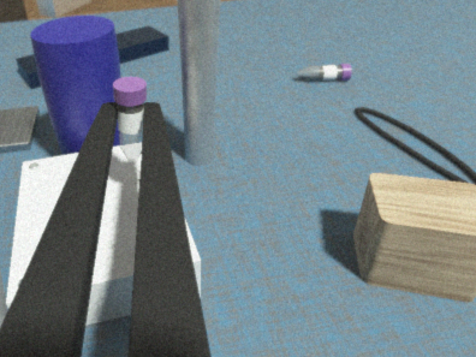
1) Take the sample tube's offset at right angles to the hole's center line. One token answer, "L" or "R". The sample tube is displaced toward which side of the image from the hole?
L
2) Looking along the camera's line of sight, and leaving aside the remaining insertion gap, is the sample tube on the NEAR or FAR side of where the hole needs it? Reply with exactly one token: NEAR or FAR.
NEAR
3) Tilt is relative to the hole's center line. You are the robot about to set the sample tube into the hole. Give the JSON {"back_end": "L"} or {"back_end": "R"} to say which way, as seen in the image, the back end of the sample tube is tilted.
{"back_end": "R"}
